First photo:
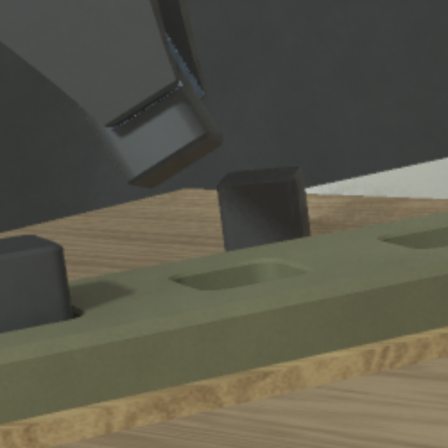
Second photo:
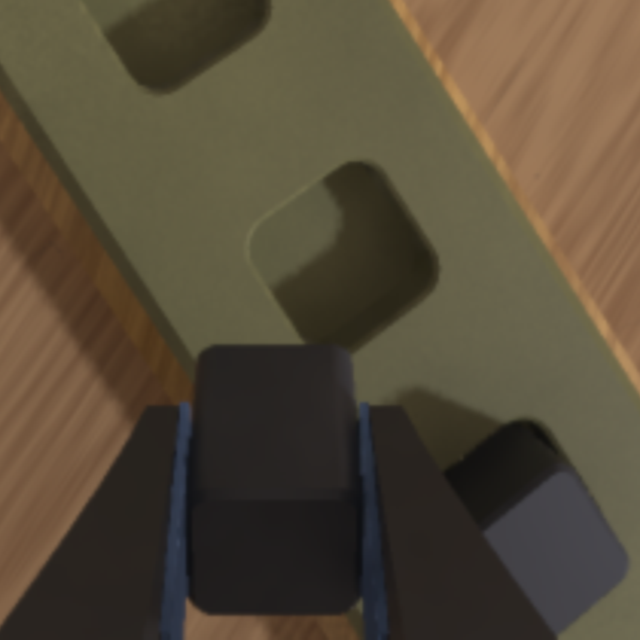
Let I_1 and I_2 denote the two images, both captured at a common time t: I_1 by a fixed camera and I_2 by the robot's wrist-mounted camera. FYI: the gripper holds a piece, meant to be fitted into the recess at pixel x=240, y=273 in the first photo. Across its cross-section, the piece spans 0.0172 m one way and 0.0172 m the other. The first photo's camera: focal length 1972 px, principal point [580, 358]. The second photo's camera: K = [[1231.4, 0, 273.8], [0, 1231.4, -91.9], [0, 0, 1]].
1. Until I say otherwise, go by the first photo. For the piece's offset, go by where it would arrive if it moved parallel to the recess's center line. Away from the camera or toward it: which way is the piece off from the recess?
away
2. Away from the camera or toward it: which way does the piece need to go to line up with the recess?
toward
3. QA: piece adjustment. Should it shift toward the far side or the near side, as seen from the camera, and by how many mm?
Near side, 15.0 mm
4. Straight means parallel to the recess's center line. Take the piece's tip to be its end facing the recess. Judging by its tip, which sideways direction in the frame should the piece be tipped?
Left
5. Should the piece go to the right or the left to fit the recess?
It should go to the right.
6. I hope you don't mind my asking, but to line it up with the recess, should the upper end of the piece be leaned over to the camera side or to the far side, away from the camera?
Camera side
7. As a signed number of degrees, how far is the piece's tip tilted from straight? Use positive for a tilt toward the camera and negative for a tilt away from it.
+17°
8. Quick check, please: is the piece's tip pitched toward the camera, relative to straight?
Yes
